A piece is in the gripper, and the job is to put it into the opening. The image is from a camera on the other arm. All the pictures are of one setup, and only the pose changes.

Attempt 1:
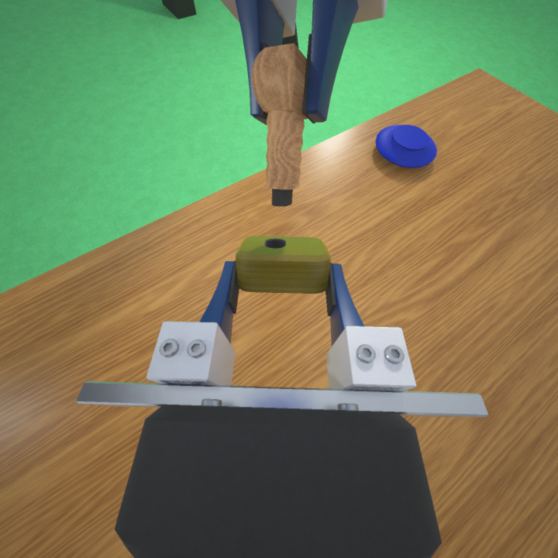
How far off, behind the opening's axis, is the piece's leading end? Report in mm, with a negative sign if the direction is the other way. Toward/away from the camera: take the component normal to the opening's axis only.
0
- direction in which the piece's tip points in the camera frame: [-0.05, 0.90, 0.44]

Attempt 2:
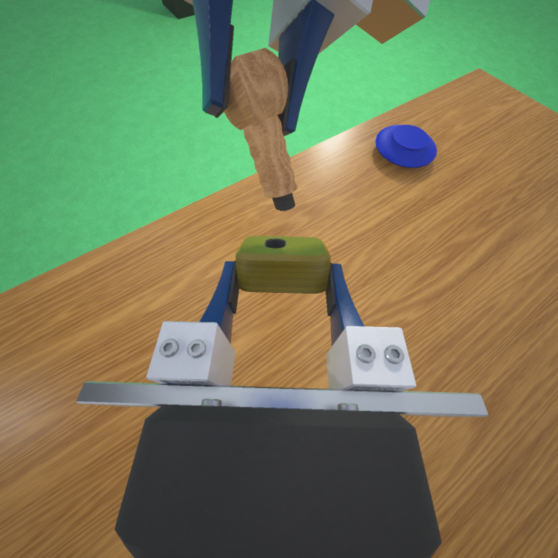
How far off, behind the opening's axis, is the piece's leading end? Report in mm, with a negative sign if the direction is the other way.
0
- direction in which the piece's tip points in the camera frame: [0.30, 0.79, 0.53]

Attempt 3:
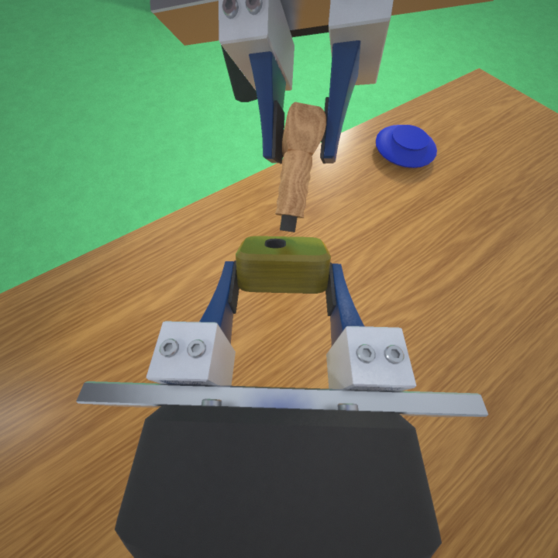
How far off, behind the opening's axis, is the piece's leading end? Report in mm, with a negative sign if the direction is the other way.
2
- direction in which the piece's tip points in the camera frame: [-0.14, 0.97, 0.21]

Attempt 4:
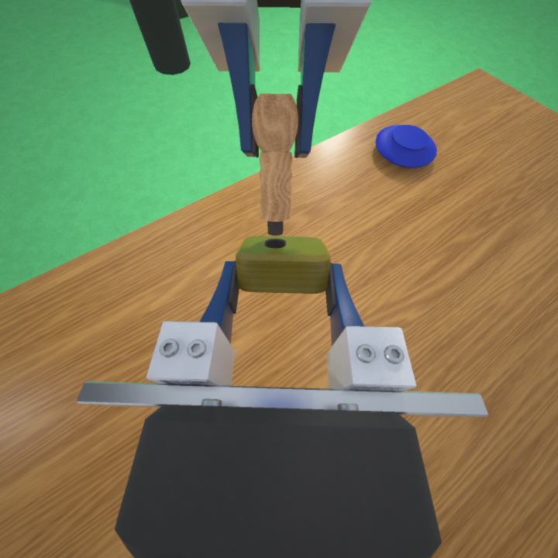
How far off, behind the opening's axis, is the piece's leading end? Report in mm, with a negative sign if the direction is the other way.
0
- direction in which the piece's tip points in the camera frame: [-0.01, 0.89, 0.46]

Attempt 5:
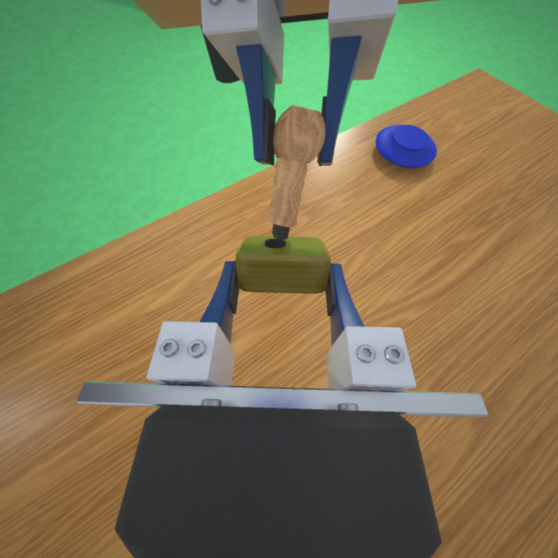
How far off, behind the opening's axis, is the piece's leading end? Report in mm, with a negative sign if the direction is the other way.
3
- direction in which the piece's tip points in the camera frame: [-0.16, 0.88, 0.45]

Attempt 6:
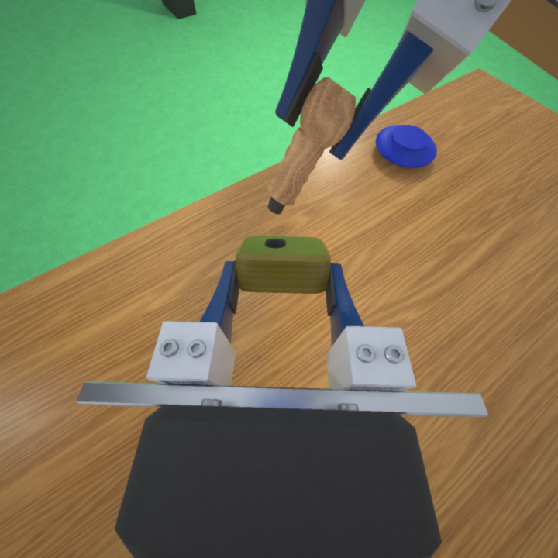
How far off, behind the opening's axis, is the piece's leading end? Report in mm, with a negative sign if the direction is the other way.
6
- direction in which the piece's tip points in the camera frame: [-0.46, 0.66, 0.60]

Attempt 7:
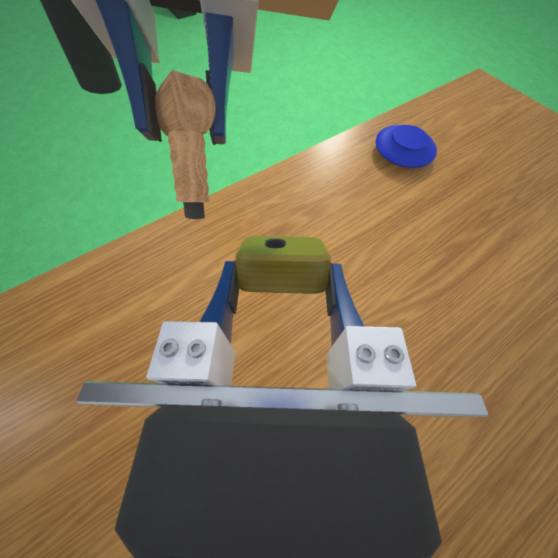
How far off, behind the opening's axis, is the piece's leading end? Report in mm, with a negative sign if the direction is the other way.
6
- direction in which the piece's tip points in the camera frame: [-0.02, 0.93, 0.36]
